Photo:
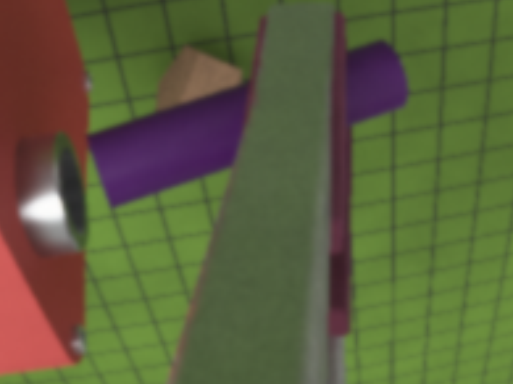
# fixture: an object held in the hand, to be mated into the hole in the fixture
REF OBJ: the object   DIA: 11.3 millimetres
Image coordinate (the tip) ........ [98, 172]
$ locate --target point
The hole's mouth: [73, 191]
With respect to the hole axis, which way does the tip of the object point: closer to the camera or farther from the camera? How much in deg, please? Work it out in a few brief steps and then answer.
If it were straight, the object would be seen about 79° from end-on
It's seen about 90° from end-on
Its tail end leans 90 - 79 = 11° farther from the camera, so its tip points closer to the camera
Answer: 11 degrees closer
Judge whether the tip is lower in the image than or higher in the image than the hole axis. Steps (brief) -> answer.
Tip at [98, 172], hole at [73, 191]
Gap along the axis ≈ 3.6 mm
Pushed straight in, it lands at [74, 176]
Its miss has a component of 14.4 px up in the image
Scale that way ≈ 7.04 px/mm
Offset = 14.4 / 7.04 = 2.0 mm
Answer: Higher
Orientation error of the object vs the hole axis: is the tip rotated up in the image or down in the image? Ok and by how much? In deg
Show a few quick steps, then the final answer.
Tip at [98, 172]
30 mm back along its center line: [290, 107]
If it were straight, that would be at [303, 136]
The difference has a component of 32.1 px up in the image
At about 6.83 px/mm, that's 32.1 / 6.83 = 4.7 mm
Its tail end leans asin(4.7 / 30) = 9° that way, so its tip points down in the image
Answer: 9 degrees down
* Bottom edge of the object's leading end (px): [110, 209]
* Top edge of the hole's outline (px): [66, 147]
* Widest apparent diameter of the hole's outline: 88 px
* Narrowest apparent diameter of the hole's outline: 19 px
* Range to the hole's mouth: 11.7 cm
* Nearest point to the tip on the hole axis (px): [97, 187]
